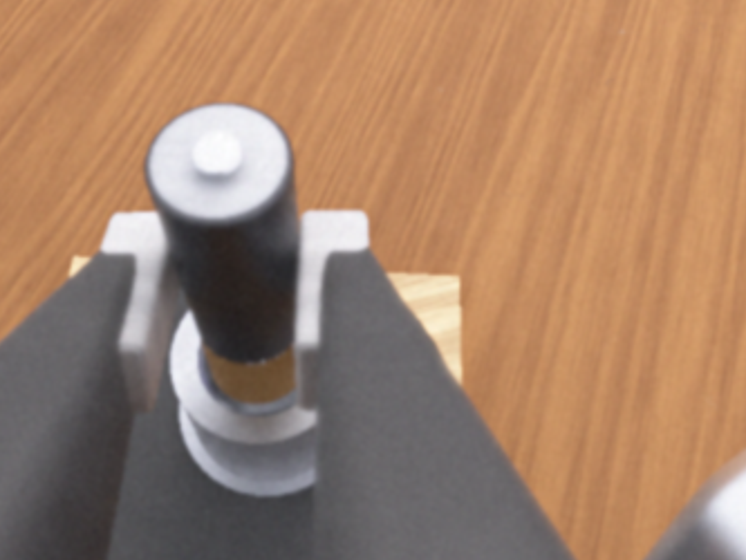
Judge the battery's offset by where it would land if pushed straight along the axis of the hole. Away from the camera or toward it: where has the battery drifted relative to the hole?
Toward it
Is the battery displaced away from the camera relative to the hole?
No
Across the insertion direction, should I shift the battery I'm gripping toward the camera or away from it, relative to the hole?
I should shift it away from the camera.
